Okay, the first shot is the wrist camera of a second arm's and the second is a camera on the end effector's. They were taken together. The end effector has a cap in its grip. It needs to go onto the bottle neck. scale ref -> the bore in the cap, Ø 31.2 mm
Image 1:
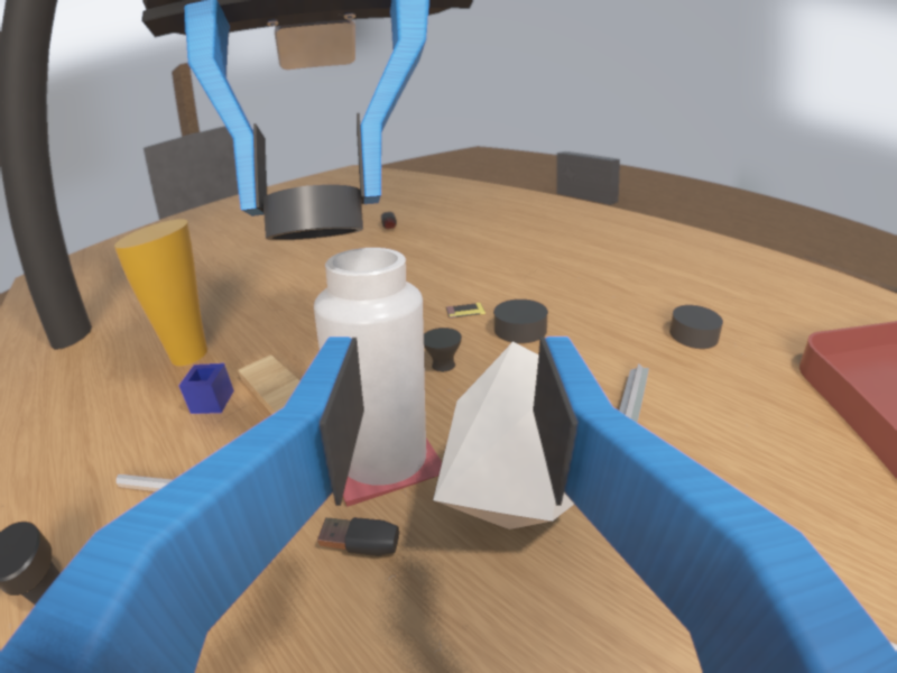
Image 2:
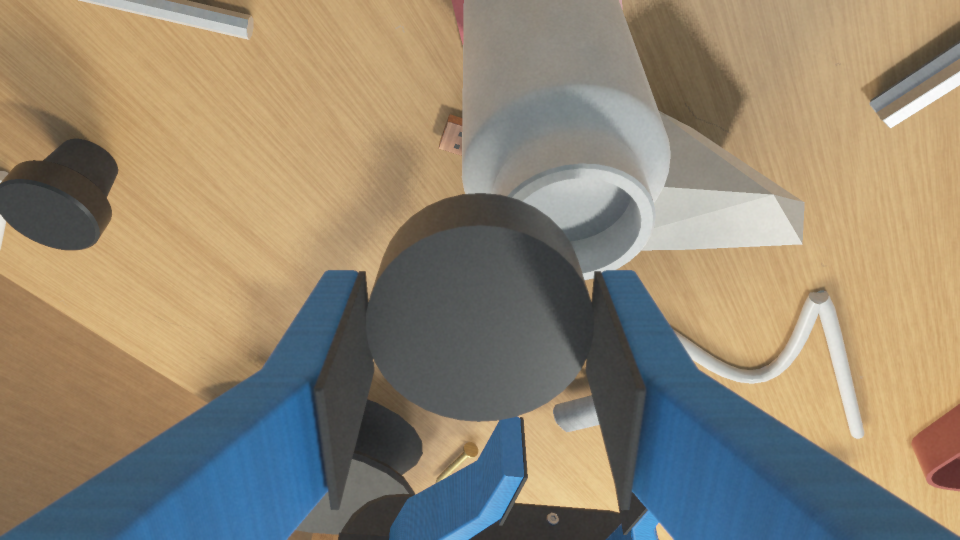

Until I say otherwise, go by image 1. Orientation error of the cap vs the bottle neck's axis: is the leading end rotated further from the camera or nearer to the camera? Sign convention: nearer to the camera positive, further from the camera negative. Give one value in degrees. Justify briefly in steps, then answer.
Leading end at (314, 234)
10 mm back along its center line: (312, 207)
If it were straight, that would be at (312, 207)
The difference has a component of 2.1 px further from the camera
At about 0.6 px/mm, that's 2.1 / 0.6 = 3.5 mm
Its rear end leans asin(3.5 / 10) = 20° that way, so its leading end points nearer to the camera
=> 20
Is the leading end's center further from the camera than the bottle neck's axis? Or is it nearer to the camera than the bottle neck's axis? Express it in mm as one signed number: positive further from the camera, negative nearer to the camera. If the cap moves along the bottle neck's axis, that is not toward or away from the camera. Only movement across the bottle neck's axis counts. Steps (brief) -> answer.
Image 1: leading end at (314, 234), bottle neck at (365, 259)
Image 2: leading end at (479, 288), bottle neck at (574, 230)
Let g be the gap along the axis, d the offset away from image 1's camera, and s the offset to the right in image 1
s ≈ -17.8 mm
In image 1 it looks 10.5 mm out along the axis: 0.95 g + 0.32 d + 0.02 s = 10.5
In image 2 it looks 7.3 mm out along the axis: 0.7 g - 0.7 d + 0.14 s = 7.3
Solving: g = 12.1 mm, d = -1.9 mm
=> -1.9
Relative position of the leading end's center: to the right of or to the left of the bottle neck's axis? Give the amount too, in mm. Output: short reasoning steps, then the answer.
Leading end at (314, 234), bottle neck at (365, 259)
Gap along the axis ≈ 12.1 mm
Pushed straight on, it lands at (317, 265)
Its miss has a component of 47.9 px to the left
Scale that way ≈ 2.69 px/mm
Offset = 47.9 / 2.69 = 17.8 mm
=> 17.8 mm left
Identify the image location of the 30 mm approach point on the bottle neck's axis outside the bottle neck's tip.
(360, 180)
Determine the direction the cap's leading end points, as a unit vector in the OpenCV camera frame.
[0.08, 0.99, 0.14]
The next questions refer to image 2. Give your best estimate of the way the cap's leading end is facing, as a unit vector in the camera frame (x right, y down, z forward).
[0.00, -0.44, 0.90]
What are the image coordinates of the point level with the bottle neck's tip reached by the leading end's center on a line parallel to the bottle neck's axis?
(479, 240)
